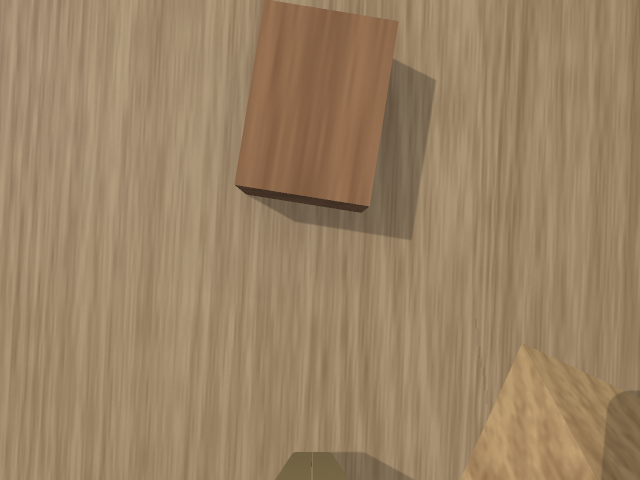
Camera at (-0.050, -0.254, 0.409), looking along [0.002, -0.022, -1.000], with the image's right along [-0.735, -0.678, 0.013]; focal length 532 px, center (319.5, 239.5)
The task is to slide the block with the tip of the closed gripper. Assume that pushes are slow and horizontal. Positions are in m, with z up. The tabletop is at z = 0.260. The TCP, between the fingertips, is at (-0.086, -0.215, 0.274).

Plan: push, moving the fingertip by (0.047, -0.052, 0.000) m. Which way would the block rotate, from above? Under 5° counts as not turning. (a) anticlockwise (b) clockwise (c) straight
c

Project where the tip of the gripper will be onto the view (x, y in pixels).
(315, 179)

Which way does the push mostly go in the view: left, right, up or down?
up

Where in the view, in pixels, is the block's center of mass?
(316, 114)

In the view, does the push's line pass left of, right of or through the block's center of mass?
Through it
